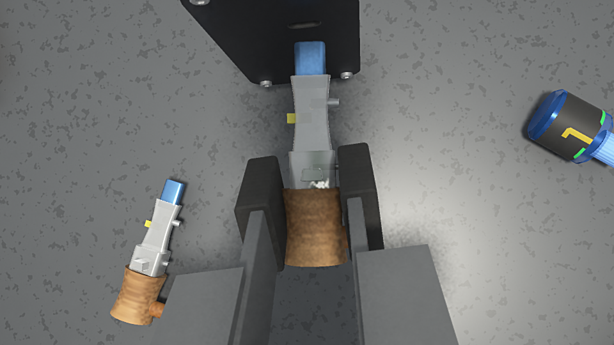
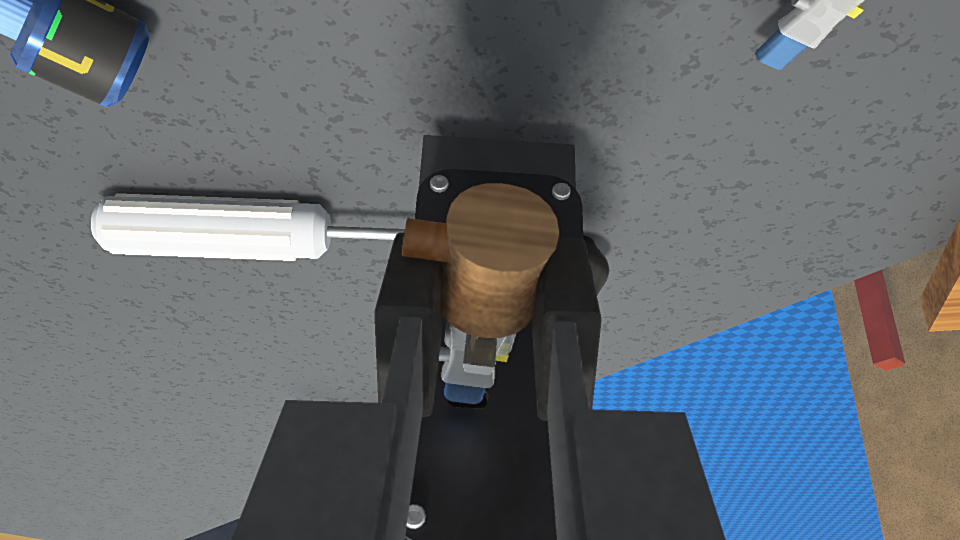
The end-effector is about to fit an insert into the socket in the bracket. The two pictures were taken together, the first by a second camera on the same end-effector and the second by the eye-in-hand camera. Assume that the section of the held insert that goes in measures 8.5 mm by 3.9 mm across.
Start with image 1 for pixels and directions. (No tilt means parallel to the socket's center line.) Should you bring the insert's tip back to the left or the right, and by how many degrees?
The left, 3°
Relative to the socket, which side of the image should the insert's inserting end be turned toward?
Left
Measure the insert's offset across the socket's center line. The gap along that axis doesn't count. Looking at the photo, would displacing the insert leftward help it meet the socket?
Yes
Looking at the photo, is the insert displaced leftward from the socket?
No
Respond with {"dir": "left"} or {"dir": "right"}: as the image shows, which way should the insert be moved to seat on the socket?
{"dir": "left"}
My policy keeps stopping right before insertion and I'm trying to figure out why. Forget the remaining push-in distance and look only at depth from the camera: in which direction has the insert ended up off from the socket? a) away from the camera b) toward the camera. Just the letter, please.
b
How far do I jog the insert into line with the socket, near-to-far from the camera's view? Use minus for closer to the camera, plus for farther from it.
+2 mm
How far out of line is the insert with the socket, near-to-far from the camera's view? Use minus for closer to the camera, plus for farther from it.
-2 mm
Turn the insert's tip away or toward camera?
away
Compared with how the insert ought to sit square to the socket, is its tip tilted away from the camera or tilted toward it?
Toward it
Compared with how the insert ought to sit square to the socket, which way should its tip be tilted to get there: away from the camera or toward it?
Away from the camera
